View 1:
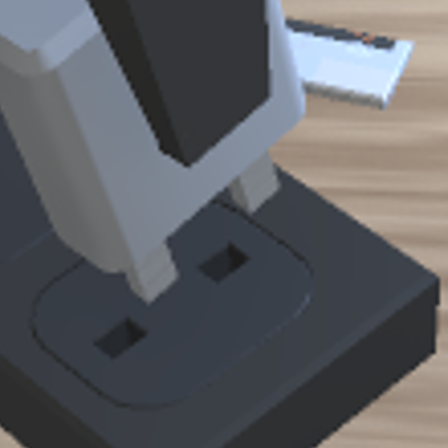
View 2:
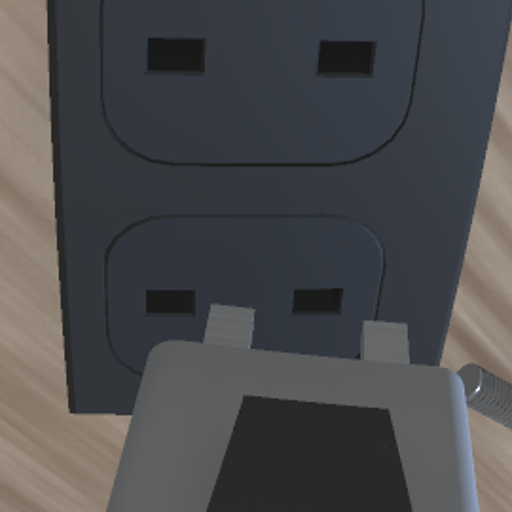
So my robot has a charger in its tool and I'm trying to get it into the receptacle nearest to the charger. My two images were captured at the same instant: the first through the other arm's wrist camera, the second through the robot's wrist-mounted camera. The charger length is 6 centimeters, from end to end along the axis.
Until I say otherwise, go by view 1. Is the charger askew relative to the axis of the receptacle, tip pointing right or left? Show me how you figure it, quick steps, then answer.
Tip at (207, 241)
10 mm back along its center line: (192, 199)
If it were straight, that would be at (203, 194)
The difference has a component of 11.7 px left
At about 6.6 px/mm, that's 11.7 / 6.6 = 1.8 mm
Its tail end leans asin(1.8 / 10) = 10° that way, so its tip points right
Answer: Right
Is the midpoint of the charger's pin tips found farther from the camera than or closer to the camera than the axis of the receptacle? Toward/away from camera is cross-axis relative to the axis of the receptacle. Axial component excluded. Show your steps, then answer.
View 1: tip at (207, 241), receptacle at (171, 299)
View 2: tip at (308, 323), receptacle at (243, 303)
Let g be the gap along the axis, d the offset away from view 1's camera, and s the offset to the right in view 1
s ≈ 6.3 mm
In view 1 it looks 8.5 mm out along the axis: 0.68 g + 0.73 d - 0.01 s = 8.5
In view 2 it looks 4.0 mm out along the axis: 0.66 g - 0.51 d + 0.55 s = 4.0
Solving: g = 5.7 mm, d = 6.4 mm
Answer: Farther
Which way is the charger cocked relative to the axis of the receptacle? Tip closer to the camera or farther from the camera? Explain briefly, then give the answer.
Tip at (207, 241)
10 mm back along its center line: (192, 199)
If it were straight, that would be at (203, 194)
The difference has a component of 2.7 px closer to the camera
At about 4.67 px/mm, that's 2.7 / 4.67 = 0.6 mm
Its tail end leans asin(0.6 / 10) = 3° that way, so its tip points farther from the camera
Answer: Farther
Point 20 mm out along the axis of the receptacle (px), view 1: (162, 207)
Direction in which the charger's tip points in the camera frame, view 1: [0.24, 0.51, 0.82]
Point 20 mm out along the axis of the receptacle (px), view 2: (254, 400)
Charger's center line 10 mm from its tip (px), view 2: (304, 367)
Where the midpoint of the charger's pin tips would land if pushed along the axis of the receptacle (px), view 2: (303, 298)
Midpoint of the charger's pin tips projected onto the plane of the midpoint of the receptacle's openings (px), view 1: (208, 266)
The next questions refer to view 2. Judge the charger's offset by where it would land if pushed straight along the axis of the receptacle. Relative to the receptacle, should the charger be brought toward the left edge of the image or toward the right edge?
It should be brought toward the left edge.
